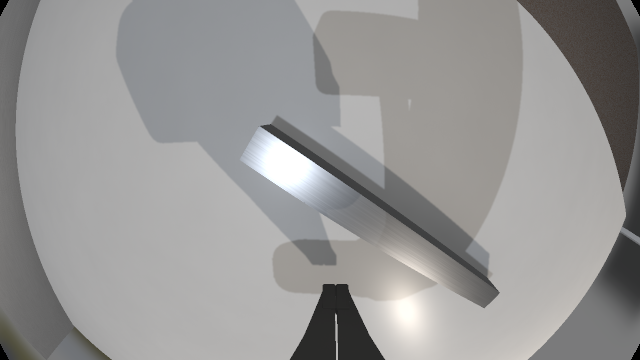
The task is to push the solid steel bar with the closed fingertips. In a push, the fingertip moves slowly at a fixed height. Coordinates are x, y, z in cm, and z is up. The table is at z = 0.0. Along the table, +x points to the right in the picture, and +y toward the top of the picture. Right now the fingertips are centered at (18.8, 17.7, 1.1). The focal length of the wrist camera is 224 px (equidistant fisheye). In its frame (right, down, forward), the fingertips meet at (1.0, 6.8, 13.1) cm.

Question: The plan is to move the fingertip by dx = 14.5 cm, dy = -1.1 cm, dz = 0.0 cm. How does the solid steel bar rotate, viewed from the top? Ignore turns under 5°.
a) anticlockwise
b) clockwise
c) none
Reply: a
